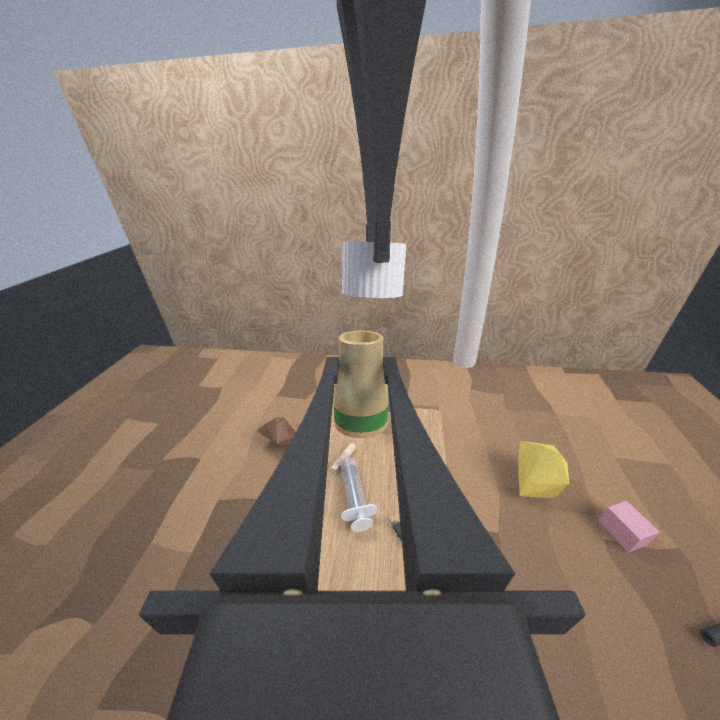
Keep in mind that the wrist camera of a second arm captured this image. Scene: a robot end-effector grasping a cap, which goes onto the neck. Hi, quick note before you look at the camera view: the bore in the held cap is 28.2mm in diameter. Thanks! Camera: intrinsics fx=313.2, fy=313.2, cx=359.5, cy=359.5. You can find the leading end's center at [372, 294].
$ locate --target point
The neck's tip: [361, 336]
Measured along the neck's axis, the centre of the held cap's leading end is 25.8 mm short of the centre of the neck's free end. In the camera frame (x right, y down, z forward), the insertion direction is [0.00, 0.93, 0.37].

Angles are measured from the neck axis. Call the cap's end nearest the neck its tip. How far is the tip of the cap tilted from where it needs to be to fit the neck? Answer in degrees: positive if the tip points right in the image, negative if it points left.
-1.7°
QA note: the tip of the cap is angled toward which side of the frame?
Left
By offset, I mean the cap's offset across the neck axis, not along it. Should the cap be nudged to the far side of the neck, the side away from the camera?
Yes
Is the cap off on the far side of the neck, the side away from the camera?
No
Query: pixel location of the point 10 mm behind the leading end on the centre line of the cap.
[373, 275]
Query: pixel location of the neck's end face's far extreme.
[361, 330]
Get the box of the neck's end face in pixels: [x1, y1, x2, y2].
[339, 330, 382, 343]
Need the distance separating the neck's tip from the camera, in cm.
18.7 cm
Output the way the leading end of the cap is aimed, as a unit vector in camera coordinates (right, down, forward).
[-0.03, 0.95, 0.31]
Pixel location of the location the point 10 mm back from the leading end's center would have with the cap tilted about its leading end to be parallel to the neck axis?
[372, 275]
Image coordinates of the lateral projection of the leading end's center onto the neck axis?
[361, 292]
